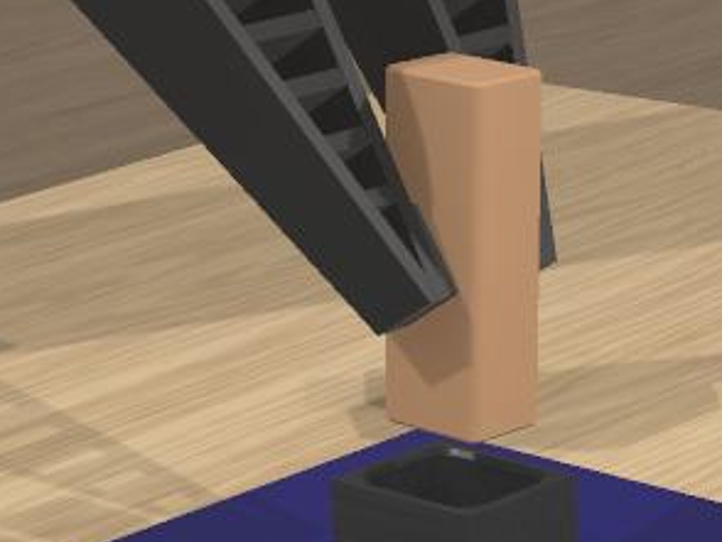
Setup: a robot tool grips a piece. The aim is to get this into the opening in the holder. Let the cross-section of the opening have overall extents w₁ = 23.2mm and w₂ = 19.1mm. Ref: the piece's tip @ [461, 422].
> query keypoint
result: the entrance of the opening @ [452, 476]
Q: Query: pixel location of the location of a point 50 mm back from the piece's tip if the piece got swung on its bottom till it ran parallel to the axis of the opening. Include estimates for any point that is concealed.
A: [450, 101]
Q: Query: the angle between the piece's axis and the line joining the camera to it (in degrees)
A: 72.9 degrees
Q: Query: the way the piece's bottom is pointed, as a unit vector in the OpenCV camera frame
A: [-0.02, 0.95, 0.30]
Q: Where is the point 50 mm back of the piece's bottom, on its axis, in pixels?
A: [463, 99]
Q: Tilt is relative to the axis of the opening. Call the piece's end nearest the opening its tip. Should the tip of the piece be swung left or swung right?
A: It should be swung right.
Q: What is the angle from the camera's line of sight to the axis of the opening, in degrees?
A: 71.1 degrees
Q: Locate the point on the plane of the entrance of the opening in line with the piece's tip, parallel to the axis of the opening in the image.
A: [462, 473]
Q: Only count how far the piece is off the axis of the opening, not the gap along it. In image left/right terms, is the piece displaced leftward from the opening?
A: No
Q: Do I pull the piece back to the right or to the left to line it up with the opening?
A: left
